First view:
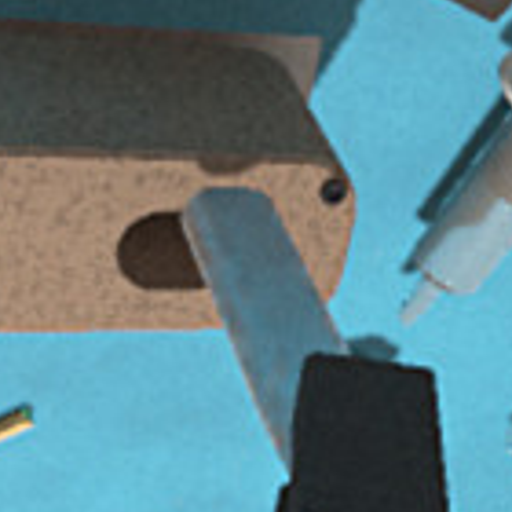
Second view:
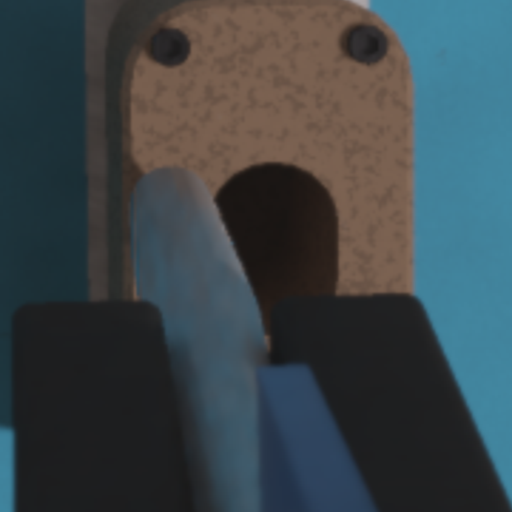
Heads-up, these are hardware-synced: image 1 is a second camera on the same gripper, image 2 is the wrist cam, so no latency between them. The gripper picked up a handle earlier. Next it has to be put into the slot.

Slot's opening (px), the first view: [179, 251]
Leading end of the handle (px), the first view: [222, 201]
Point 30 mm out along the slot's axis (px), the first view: [221, 367]
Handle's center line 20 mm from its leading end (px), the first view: [255, 273]
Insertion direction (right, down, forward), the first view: [-0.28, -0.67, 0.69]
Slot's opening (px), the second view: [272, 249]
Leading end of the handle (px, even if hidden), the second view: [169, 222]
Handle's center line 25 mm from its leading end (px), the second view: [184, 277]
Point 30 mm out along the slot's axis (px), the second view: [319, 318]
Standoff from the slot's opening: 5 mm
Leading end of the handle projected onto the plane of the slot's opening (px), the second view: [165, 213]
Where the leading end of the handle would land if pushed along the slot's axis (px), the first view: [215, 184]
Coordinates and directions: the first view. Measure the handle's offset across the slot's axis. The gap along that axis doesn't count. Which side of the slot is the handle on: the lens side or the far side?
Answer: the lens side
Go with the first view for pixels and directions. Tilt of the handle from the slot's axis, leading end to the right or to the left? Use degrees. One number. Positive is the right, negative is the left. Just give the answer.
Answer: -1
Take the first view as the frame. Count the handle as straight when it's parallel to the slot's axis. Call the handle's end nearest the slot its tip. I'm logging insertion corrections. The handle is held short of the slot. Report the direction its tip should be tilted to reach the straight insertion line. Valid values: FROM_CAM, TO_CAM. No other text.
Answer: TO_CAM
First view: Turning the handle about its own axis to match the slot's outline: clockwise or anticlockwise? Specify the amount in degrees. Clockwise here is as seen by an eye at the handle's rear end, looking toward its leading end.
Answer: 1° clockwise
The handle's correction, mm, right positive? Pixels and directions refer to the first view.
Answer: -9 mm
